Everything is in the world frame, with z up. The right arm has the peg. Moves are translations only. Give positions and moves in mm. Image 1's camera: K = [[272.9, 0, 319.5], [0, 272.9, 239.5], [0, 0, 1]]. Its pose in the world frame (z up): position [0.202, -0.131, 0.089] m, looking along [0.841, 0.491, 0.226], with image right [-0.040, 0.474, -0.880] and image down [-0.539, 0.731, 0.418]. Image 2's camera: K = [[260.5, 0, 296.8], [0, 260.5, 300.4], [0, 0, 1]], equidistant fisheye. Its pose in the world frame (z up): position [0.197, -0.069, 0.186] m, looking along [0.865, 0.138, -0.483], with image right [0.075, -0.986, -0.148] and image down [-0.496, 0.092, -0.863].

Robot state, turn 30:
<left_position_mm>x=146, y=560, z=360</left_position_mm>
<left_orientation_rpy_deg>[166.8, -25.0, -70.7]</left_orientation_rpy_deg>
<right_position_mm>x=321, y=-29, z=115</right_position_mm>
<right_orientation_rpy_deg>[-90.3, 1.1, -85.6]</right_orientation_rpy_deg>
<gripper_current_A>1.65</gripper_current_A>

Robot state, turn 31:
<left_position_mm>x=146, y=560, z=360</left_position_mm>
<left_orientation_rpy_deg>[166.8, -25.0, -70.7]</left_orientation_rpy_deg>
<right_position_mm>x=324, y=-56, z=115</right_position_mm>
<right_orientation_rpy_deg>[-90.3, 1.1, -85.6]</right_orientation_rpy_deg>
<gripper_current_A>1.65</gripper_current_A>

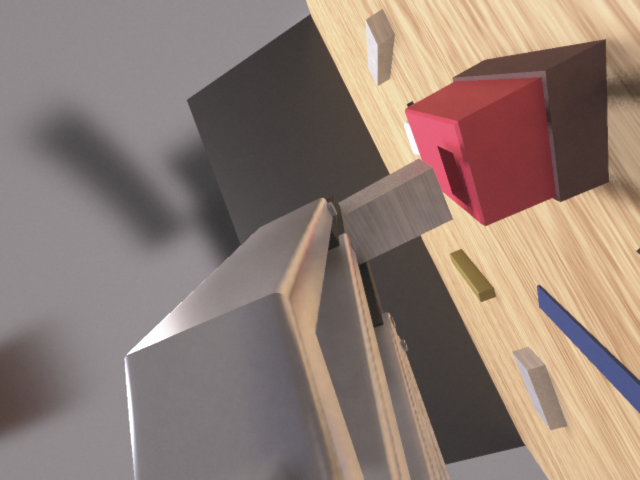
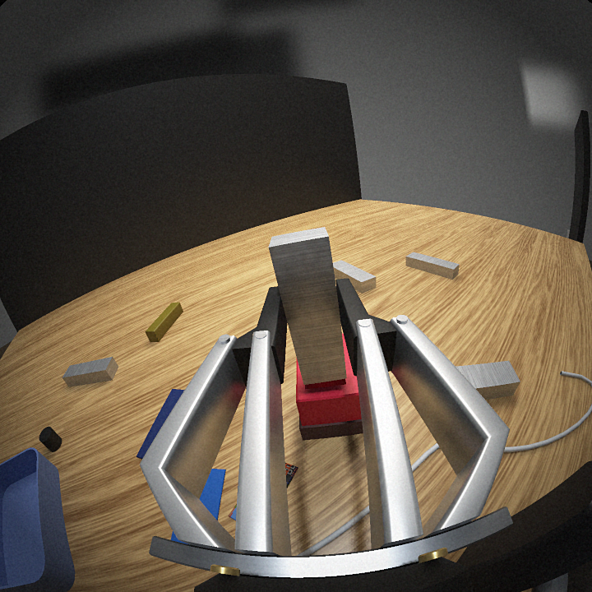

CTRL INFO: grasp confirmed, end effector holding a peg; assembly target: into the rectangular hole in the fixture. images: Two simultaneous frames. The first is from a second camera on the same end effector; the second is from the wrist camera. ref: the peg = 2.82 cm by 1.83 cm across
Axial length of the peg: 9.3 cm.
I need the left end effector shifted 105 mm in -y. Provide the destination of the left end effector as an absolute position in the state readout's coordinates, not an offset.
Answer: x=146, y=455, z=360
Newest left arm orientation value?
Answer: [166.8, -25.0, -70.7]
